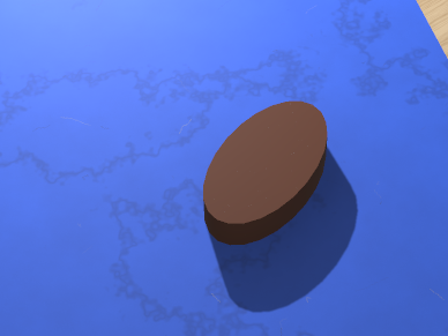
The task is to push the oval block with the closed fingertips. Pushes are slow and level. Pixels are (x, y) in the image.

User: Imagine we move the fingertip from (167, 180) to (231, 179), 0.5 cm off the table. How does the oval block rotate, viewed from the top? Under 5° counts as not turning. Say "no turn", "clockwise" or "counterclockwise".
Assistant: no turn
